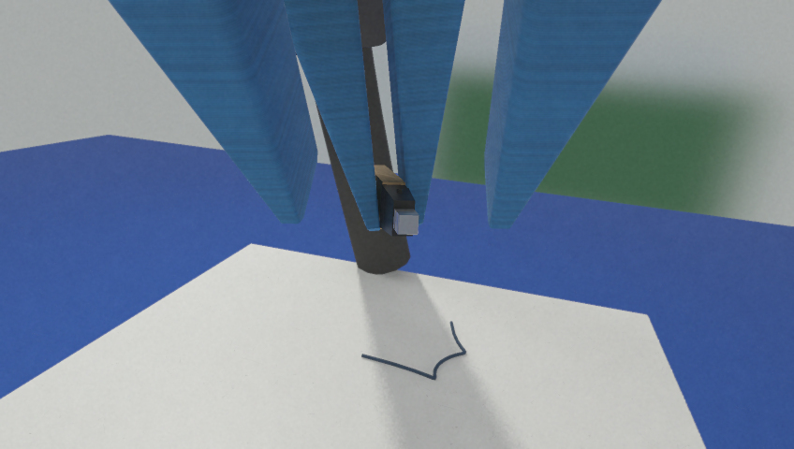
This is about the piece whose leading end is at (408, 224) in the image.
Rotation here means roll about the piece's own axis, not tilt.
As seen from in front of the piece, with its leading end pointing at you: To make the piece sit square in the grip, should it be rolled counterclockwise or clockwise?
Counterclockwise
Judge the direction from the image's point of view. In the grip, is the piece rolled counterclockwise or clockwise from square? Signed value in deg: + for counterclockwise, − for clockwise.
-8.3
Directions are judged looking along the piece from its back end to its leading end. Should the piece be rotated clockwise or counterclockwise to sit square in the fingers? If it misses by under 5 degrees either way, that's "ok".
Clockwise
